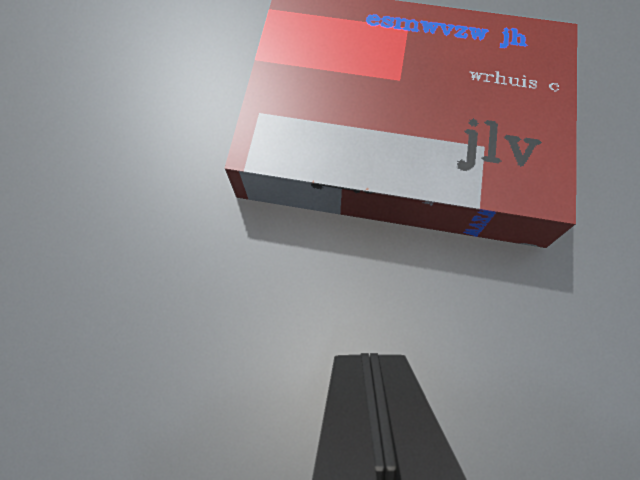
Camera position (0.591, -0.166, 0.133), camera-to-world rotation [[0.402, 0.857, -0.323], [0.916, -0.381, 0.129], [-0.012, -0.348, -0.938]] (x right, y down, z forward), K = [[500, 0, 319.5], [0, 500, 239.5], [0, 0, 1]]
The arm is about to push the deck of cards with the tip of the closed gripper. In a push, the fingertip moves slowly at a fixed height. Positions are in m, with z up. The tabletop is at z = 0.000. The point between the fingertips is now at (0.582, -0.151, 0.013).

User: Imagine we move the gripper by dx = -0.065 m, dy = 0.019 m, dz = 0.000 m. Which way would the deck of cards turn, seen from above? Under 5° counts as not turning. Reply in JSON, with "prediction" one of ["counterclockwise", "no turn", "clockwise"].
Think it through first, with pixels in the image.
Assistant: The push goes from (368, 365) to (328, 120).
In the image, it goes mostly up.
The center of mass is at (405, 111). Projected to the push's height, it's at (408, 102).
The push's line passes left of the center of mass.
Pushing up, left of the center of mass, turns it clockwise.
Answer: {"prediction": "clockwise"}

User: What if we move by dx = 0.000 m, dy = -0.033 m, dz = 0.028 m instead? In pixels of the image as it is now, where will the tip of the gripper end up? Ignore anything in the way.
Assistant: (209, 426)

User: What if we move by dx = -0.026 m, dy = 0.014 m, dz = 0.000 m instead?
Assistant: (373, 248)

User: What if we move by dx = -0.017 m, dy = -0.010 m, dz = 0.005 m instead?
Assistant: (301, 311)

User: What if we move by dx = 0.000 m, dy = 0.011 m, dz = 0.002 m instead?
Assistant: (412, 344)
